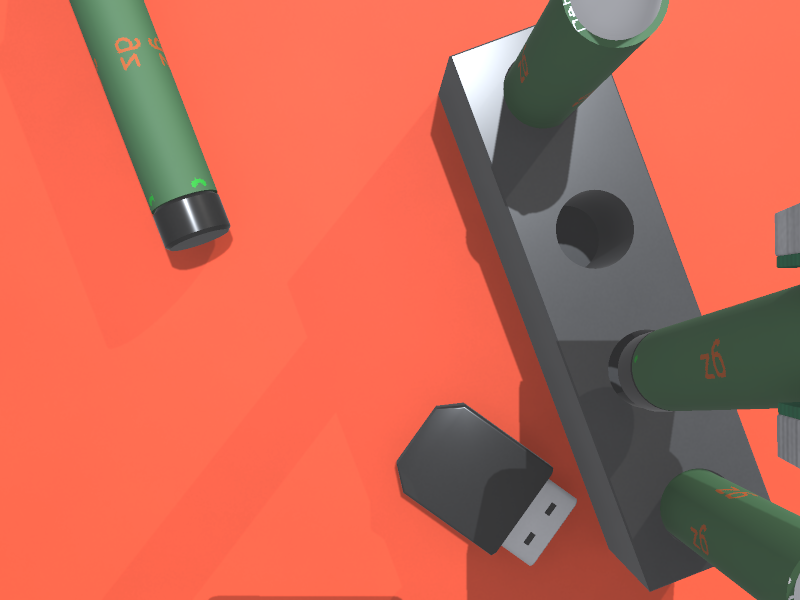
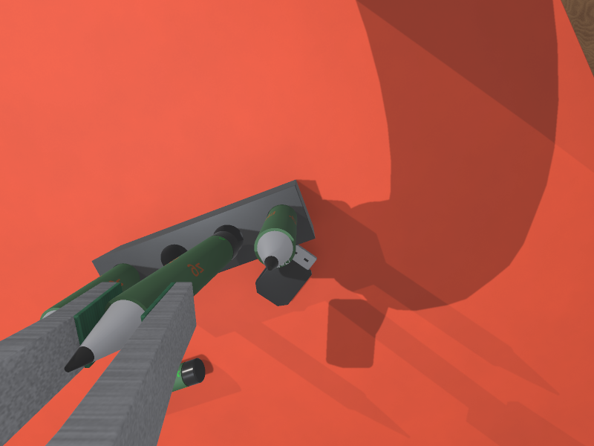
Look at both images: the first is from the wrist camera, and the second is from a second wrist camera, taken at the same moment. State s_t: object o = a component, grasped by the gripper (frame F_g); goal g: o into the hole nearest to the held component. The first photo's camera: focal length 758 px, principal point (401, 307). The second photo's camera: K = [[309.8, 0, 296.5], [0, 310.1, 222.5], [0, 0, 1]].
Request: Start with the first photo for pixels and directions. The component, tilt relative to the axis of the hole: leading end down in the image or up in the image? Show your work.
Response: Leading end at (655, 371)
50 mm back along its center line: (762, 353)
If it were straight, that would be at (764, 397)
The difference has a component of 42.5 px up in the image
At about 5.92 px/mm, that's 42.5 / 5.92 = 7.2 mm
Its back end leans asin(7.2 / 50) = 8° that way, so its leading end points down in the image
=> Down
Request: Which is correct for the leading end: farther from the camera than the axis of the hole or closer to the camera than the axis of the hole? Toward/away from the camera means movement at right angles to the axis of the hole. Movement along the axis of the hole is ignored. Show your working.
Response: The first photo: leading end at (655, 371), hole at (647, 368)
The second photo: leading end at (224, 245), hole at (228, 239)
Let g be the gap along the axis, d the offset away from the first photo's camera, and s the offset downward in the first photo
s ≈ 0.3 mm
In the first photo it looks 1.9 mm out along the axis: 0.35 g + 0.94 d = 1.9
In the second photo it looks 3.8 mm out along the axis: 0.36 g - 0.84 d - 0.41 s = 3.8
Solving: g = 8.4 mm, d = -1.1 mm
=> Closer
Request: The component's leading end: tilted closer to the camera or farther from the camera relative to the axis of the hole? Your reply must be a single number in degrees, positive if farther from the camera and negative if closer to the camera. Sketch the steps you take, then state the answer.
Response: Leading end at (655, 371)
50 mm back along its center line: (762, 353)
If it were straight, that would be at (764, 397)
The difference has a component of 10.1 px closer to the camera
At about 5.82 px/mm, that's 10.1 / 5.82 = 1.7 mm
Its back end leans asin(1.7 / 50) = 2° that way, so its leading end points farther from the camera
=> 2
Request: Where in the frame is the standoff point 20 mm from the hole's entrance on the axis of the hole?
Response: (679, 376)
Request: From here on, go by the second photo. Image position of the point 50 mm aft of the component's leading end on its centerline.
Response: (182, 278)
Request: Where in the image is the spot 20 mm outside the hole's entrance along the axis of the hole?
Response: (220, 249)
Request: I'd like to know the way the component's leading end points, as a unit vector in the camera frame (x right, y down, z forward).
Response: [0.16, -0.23, 0.96]
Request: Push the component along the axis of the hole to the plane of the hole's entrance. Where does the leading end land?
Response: (228, 241)
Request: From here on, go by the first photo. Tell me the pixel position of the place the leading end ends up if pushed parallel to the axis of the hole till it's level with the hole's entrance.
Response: (642, 368)
